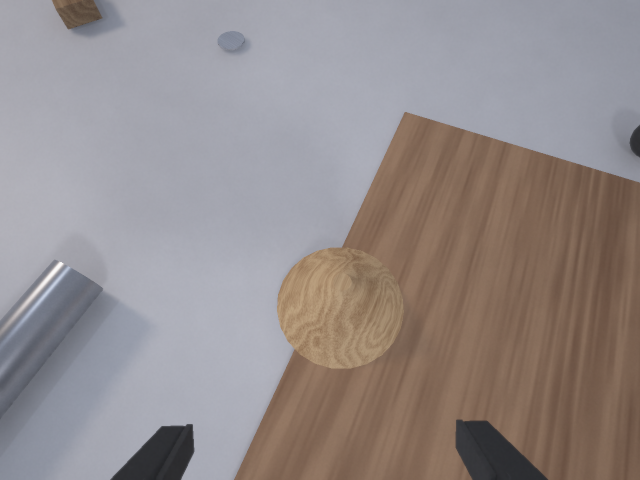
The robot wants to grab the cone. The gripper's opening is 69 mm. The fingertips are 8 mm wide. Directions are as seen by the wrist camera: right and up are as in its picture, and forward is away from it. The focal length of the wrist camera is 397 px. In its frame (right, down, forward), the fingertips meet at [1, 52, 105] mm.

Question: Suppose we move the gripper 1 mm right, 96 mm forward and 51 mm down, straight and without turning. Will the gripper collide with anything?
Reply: Yes

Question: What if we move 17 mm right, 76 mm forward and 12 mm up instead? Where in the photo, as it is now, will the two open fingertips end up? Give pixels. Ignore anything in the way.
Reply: [284, 328] and [435, 326]

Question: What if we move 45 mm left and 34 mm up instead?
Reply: [24, 310] and [285, 306]

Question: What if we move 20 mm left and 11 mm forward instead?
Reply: [138, 418] and [375, 414]

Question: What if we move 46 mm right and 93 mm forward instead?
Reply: [345, 344] and [483, 342]

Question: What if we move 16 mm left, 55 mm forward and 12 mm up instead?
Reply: [196, 338] and [368, 335]

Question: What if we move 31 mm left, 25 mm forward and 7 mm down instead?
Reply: [123, 420] and [334, 416]

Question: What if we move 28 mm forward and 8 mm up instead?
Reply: [221, 371] and [426, 367]
